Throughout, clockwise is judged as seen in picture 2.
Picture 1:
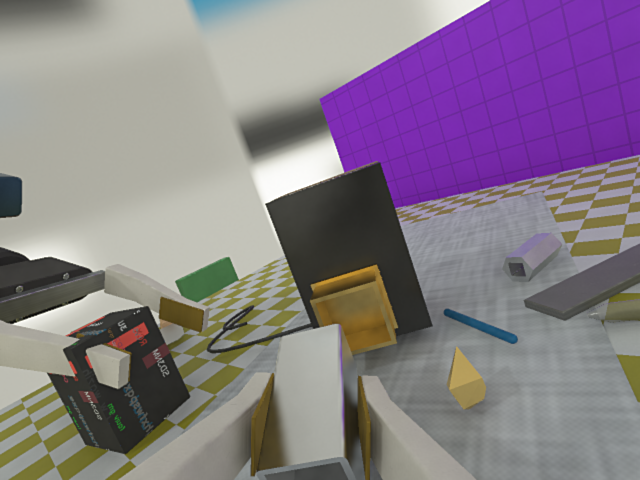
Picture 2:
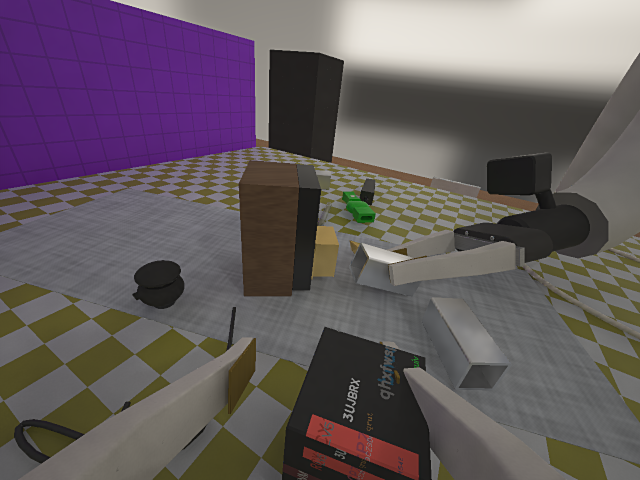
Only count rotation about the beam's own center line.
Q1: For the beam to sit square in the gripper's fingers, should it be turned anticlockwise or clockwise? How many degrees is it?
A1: Anticlockwise, 17.9°
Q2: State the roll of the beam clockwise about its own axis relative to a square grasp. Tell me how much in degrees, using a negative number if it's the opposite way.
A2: +17.9
